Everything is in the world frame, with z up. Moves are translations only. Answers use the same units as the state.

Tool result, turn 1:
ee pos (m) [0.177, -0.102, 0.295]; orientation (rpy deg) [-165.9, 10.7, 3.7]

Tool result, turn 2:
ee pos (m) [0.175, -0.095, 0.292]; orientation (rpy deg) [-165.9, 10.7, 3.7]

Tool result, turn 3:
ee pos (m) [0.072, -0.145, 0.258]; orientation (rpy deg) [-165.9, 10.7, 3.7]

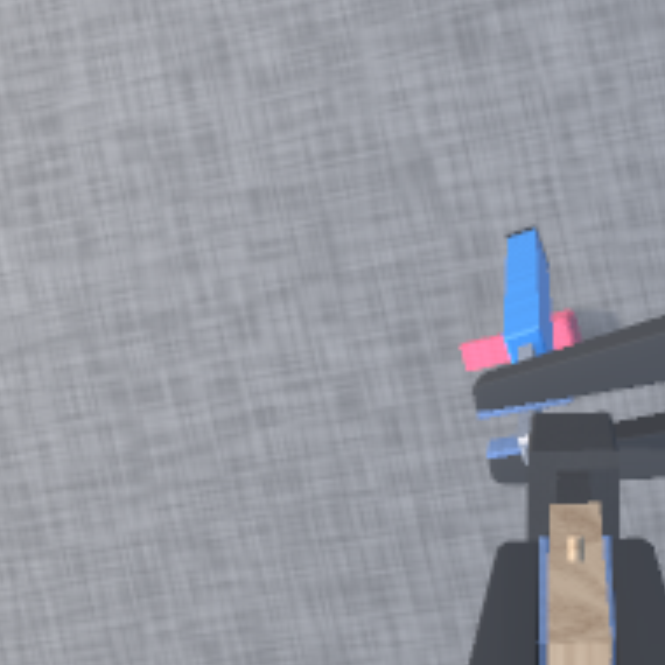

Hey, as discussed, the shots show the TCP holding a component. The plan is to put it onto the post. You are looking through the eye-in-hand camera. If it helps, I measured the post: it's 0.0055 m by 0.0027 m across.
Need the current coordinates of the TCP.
[0.072, -0.145, 0.258]
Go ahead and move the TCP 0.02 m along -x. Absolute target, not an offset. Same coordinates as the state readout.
[0.052, -0.145, 0.258]
